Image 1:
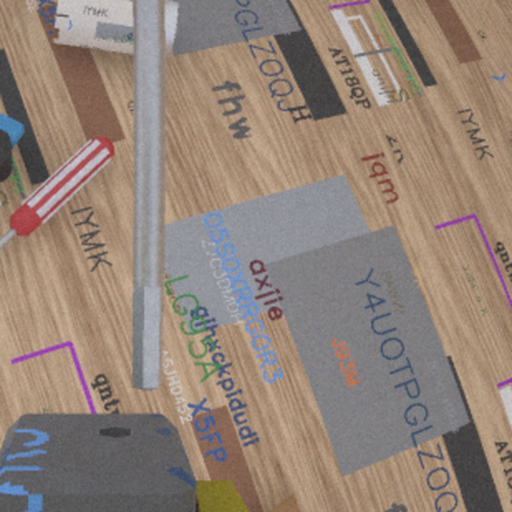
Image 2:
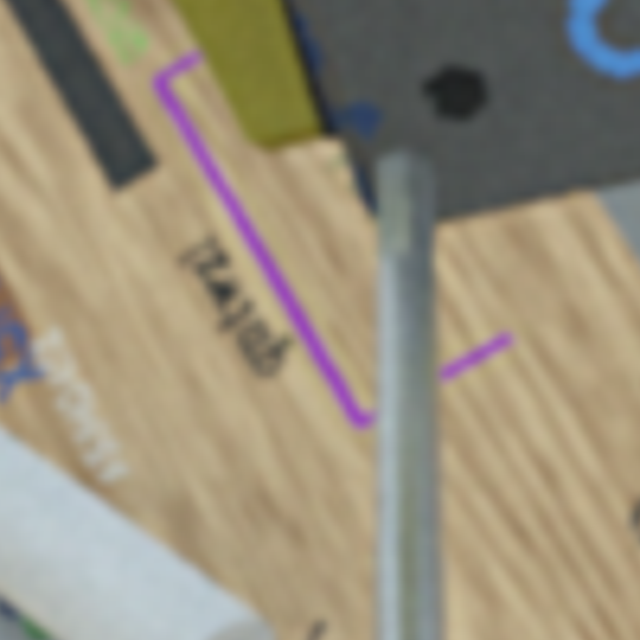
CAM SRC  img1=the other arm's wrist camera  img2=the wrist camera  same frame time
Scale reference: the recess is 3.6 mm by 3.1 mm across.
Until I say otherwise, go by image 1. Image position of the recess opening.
[115, 432]
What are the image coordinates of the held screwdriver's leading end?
[147, 387]
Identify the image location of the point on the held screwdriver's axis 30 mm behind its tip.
[149, 76]
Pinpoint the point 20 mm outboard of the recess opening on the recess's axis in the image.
[116, 224]
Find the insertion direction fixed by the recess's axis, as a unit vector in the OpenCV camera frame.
[0.00, 0.98, 0.20]
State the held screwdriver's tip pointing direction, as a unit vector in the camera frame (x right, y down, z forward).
[0.00, 0.98, 0.20]
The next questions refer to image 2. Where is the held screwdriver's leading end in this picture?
[405, 172]
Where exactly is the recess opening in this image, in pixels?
[456, 93]
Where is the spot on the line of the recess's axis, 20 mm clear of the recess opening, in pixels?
[464, 306]
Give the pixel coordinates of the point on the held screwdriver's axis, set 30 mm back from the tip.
[409, 534]
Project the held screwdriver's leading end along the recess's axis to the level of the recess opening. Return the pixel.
[404, 132]
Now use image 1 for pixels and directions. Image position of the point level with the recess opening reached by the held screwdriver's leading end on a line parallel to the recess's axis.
[146, 427]
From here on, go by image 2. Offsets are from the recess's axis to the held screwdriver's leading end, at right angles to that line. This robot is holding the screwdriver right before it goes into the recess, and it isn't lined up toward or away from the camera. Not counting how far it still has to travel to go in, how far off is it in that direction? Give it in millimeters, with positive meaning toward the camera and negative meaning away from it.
-2.2 mm
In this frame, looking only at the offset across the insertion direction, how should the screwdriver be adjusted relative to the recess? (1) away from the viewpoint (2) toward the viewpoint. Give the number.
2
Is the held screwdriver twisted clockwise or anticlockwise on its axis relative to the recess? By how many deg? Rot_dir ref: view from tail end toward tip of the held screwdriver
Can't tell exactly from this view: somewhere between 41° clockwise and 12° clockwise. I'd look again from closer, or from another side.
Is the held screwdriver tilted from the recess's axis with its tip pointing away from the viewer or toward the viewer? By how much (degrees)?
0°
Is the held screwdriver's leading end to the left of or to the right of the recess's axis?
left
